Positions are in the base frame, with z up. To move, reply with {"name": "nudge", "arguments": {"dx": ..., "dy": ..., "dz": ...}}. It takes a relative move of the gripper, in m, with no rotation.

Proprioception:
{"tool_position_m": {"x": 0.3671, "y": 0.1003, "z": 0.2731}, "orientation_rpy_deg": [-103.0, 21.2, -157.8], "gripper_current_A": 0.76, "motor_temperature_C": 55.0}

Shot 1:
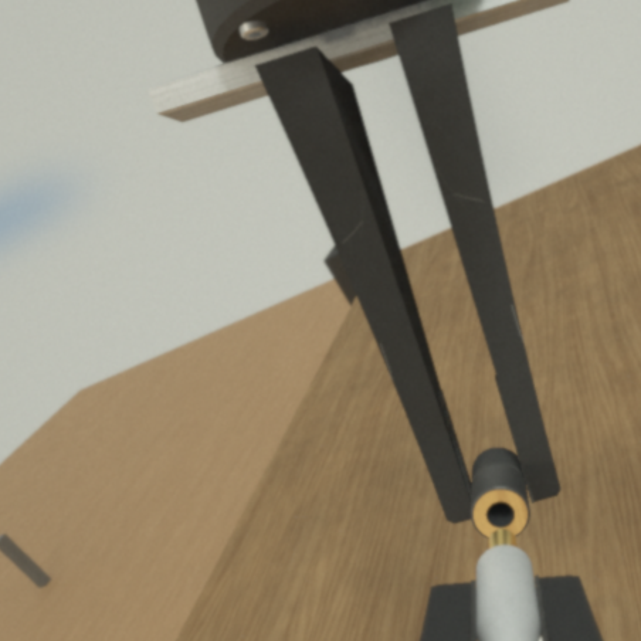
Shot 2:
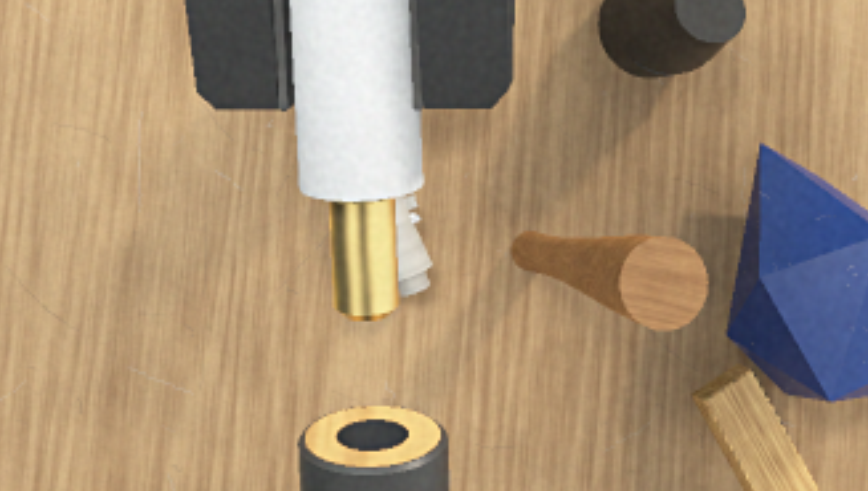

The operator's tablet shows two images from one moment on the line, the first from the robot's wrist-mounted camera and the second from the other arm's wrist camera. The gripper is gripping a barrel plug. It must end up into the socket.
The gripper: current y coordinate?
0.1003
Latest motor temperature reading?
55.0 C
